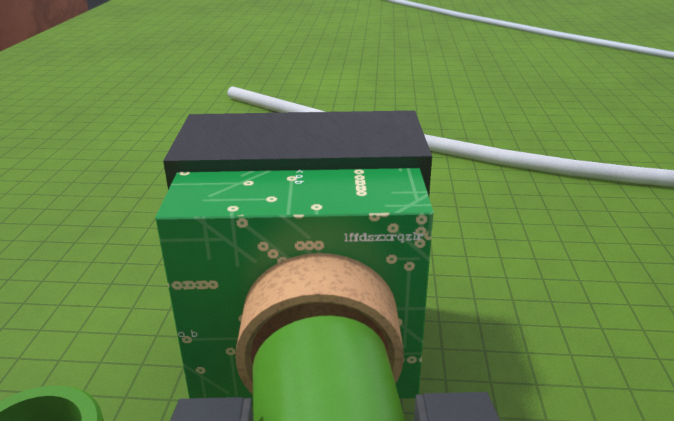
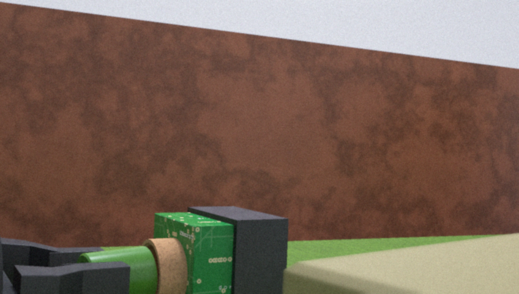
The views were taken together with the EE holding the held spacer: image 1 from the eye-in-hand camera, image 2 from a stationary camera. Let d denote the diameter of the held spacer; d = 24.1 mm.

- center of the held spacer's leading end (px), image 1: (320, 366)
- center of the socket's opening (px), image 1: (319, 361)
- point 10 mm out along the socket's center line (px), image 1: (319, 403)
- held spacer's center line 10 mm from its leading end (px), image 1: (327, 412)
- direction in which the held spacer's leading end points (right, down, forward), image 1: [-0.13, -0.53, 0.84]
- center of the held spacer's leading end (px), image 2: (145, 273)
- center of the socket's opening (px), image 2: (148, 273)
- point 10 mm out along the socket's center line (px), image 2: (126, 275)
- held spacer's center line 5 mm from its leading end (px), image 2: (134, 275)
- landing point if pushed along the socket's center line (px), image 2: (148, 273)
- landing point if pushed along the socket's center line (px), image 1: (320, 360)
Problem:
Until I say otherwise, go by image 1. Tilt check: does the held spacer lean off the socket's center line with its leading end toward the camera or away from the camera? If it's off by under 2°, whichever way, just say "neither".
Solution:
toward
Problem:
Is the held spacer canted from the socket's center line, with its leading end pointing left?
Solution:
yes
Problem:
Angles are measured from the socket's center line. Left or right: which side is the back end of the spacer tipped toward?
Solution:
Right
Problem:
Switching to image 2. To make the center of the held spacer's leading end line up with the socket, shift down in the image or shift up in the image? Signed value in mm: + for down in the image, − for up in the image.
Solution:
+0.1
